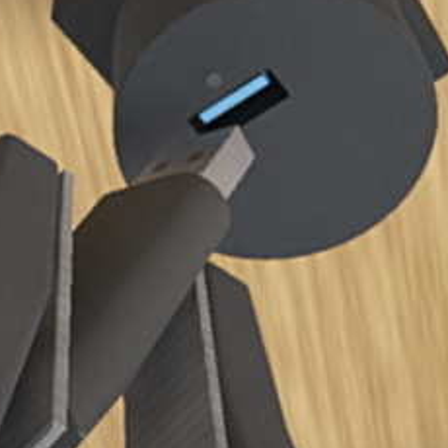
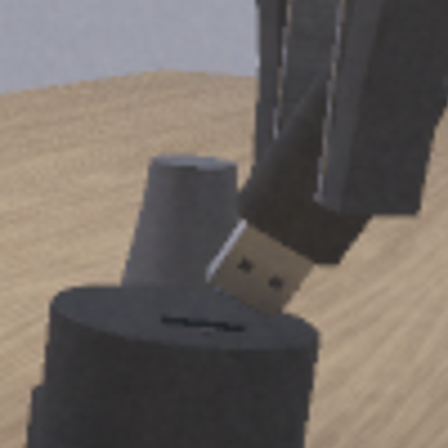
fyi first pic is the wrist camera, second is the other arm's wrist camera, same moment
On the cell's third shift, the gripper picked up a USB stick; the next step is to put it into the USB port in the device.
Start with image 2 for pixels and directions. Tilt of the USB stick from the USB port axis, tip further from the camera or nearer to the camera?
further
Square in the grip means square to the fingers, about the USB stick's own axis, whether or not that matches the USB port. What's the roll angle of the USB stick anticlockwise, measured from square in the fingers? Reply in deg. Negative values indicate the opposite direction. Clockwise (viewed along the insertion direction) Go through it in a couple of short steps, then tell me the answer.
Across its tip, its midline runs from (206, 276) to (274, 315)
Square in the fingers, that would run from (207, 281) to (273, 310)
So it's rolled about 14° clockwise
Answer: -14
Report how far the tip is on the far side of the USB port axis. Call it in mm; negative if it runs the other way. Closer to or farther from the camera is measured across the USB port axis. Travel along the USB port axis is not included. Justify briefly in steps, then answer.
Image 2: tip at (240, 296), USB port at (203, 324)
Image 1: tip at (207, 151), USB port at (238, 107)
Let g be the gap along the axis, d the offset away from image 2's camera, and s the offset to the right in image 2
s ≈ 5.0 mm
In image 2 it looks 4.9 mm out along the axis: 0.98 g + 0.21 d = 4.9
In image 1 it looks 4.4 mm out along the axis: 0.59 g + 0.77 d + 0.25 s = 4.4
Solving: g = 4.9 mm, d = 0.3 mm
Answer: 0.3
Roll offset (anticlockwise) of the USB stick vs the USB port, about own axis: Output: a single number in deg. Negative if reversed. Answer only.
-3
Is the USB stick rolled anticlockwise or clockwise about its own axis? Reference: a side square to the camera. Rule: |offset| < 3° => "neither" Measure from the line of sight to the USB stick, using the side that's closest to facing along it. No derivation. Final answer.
anticlockwise
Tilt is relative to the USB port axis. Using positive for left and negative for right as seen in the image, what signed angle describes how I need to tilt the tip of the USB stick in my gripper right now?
-25°
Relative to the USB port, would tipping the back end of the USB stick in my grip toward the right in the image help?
No
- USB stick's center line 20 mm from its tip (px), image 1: (128, 257)
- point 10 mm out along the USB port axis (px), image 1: (247, 160)
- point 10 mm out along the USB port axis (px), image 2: (212, 258)
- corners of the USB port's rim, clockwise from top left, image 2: (160, 316), (242, 325), (247, 332), (163, 323)
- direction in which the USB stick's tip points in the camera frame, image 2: [-0.53, 0.71, 0.46]
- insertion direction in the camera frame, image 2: [-0.14, 0.95, 0.28]
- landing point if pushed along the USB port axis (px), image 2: (236, 328)
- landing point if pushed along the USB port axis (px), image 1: (204, 126)
